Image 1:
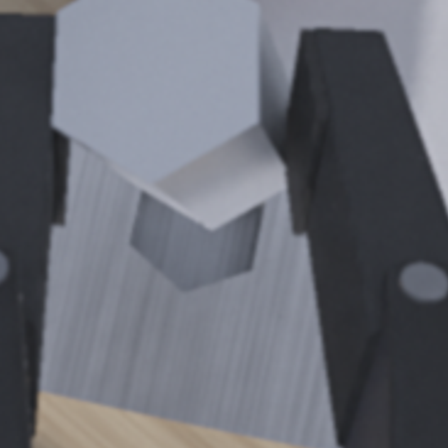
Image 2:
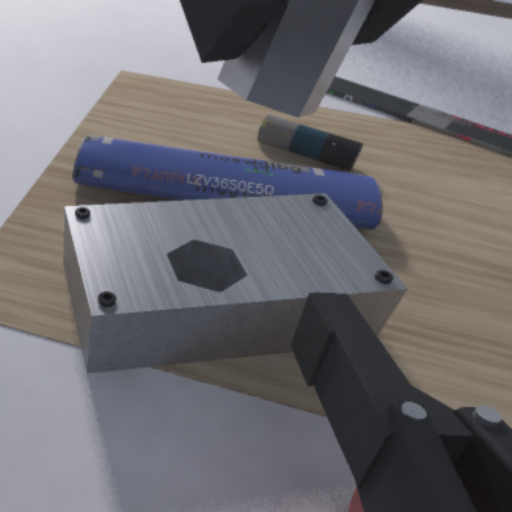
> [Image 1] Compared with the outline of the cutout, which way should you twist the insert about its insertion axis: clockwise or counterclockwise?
Twist it clockwise.
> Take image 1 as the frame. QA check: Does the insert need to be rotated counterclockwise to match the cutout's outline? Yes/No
No
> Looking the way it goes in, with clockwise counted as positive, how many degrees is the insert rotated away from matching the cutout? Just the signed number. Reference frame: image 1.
-10
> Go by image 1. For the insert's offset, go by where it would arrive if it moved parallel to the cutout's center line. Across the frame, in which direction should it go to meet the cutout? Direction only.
right
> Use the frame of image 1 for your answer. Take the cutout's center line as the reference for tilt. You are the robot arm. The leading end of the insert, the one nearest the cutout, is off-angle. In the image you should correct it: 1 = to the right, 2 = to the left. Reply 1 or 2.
2
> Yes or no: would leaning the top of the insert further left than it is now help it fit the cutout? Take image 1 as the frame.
no
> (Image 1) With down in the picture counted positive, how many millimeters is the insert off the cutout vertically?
-3.4 mm
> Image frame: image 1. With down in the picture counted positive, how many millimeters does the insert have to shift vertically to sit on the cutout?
3.4 mm
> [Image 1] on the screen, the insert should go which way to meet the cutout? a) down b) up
a
